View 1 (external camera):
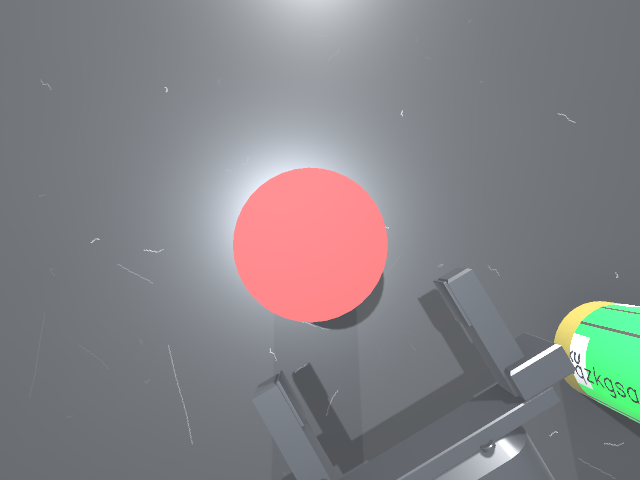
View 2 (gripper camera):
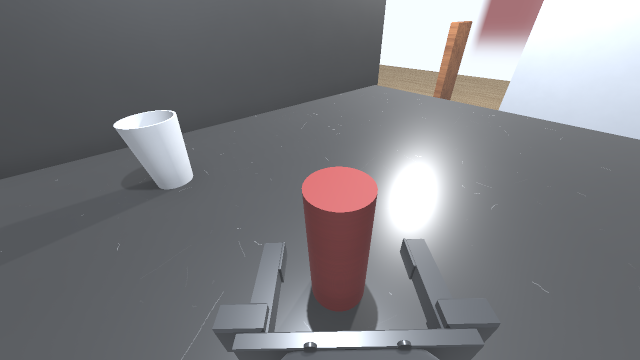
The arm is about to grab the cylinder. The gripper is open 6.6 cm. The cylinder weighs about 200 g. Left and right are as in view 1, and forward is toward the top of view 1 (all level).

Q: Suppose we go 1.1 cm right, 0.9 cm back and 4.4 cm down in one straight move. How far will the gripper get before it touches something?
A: All the way
